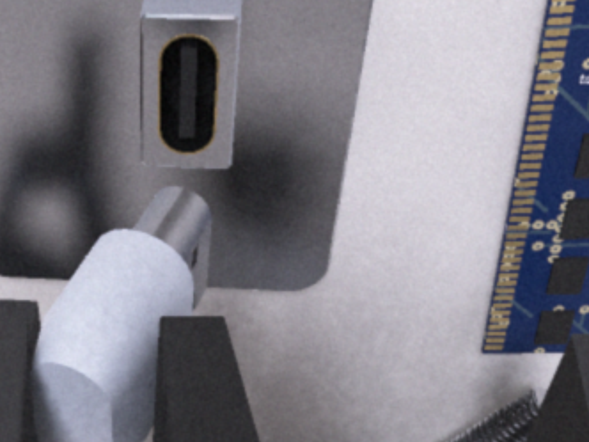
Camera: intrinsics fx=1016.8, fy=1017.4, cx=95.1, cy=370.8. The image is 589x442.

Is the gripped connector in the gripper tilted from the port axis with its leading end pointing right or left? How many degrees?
right, 19 degrees
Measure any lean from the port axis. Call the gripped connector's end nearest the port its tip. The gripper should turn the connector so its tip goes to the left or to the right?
So the tip goes to the left.
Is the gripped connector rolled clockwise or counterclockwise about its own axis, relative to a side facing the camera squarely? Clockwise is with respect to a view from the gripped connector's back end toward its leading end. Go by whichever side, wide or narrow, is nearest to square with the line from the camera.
counterclockwise
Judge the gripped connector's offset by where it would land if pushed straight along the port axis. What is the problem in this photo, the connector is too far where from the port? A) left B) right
B
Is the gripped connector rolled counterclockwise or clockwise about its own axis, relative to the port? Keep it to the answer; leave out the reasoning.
clockwise
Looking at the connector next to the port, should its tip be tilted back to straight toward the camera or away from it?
Its tip should be tilted back away from the camera.
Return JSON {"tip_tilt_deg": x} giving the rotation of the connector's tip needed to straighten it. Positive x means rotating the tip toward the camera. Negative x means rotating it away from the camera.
{"tip_tilt_deg": -5}
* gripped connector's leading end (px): [181, 244]
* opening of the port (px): [187, 97]
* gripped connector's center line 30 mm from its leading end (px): [72, 419]
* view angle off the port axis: 31 degrees
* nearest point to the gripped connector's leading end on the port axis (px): [171, 242]
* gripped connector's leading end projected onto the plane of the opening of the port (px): [195, 99]
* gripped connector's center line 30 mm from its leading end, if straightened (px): [163, 424]
